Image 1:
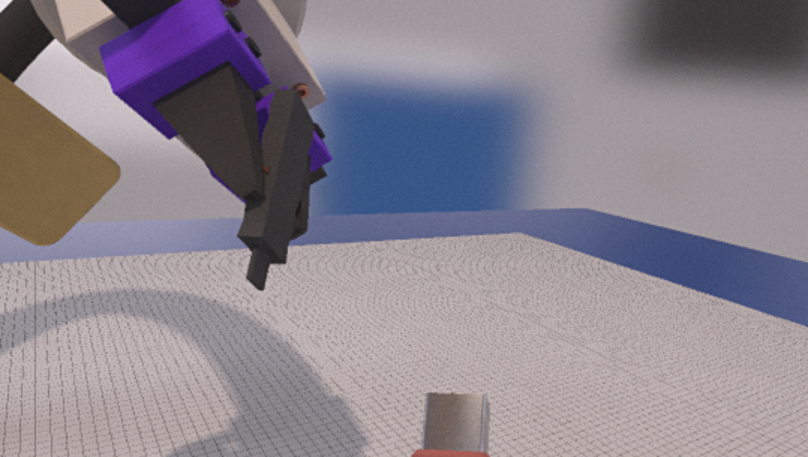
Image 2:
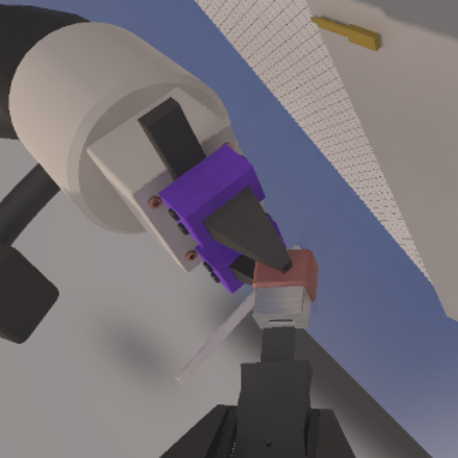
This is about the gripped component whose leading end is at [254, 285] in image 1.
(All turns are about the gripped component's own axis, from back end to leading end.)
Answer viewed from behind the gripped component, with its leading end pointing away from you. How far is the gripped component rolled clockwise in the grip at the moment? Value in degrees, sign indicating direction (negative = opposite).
-8
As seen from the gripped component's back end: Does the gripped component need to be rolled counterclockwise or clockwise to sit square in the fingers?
clockwise
